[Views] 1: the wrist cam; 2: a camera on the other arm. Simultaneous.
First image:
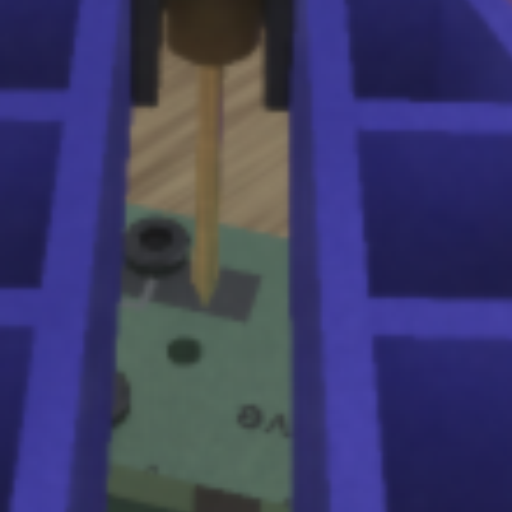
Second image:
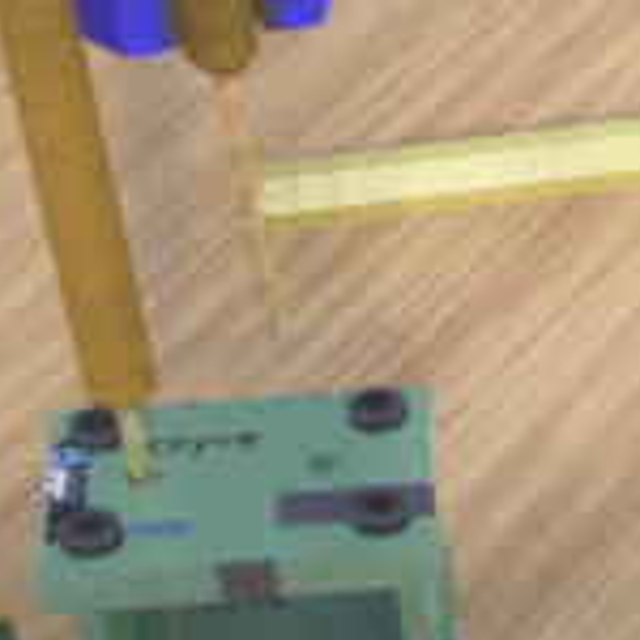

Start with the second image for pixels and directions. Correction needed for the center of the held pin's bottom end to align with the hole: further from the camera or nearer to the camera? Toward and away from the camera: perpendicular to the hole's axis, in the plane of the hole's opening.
Nearer
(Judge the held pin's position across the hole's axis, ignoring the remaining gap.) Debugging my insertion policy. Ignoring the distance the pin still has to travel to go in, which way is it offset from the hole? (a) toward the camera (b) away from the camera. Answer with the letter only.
b
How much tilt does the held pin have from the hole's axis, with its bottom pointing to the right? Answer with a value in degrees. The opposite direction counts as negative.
0.0
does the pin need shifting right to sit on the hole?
yes
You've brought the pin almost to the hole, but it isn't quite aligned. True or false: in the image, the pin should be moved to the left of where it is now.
False
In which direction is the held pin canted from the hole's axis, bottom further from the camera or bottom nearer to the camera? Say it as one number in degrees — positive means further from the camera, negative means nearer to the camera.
0.0
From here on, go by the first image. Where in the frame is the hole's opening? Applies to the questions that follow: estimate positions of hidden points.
(184, 351)
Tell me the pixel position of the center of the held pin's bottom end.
(204, 305)
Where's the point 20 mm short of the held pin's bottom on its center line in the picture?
(209, 139)
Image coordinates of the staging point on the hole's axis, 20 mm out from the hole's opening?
(187, 200)
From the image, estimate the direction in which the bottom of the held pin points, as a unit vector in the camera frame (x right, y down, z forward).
[-0.04, 0.78, 0.62]
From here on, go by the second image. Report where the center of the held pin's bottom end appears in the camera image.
(275, 343)
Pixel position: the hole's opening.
(321, 463)
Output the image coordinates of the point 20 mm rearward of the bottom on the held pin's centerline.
(242, 160)
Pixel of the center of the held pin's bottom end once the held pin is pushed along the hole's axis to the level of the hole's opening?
(294, 443)
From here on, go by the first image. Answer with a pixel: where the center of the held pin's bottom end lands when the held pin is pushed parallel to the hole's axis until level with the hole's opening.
(202, 393)
